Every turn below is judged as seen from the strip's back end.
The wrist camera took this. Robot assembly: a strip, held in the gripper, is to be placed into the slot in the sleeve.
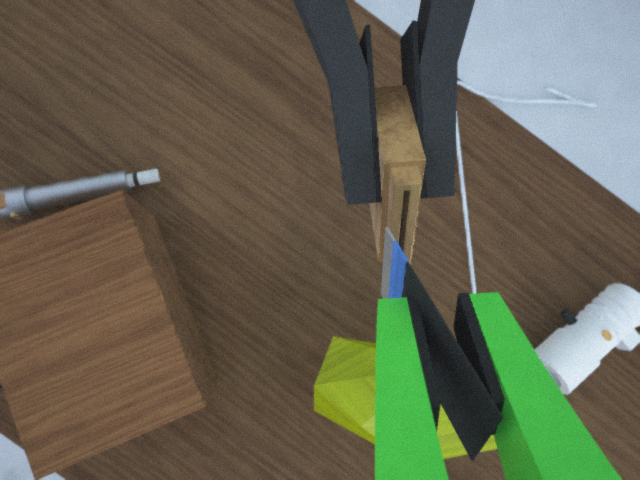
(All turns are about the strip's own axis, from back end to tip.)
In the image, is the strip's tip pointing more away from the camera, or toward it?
Away
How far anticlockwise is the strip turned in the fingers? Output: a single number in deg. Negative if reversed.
0
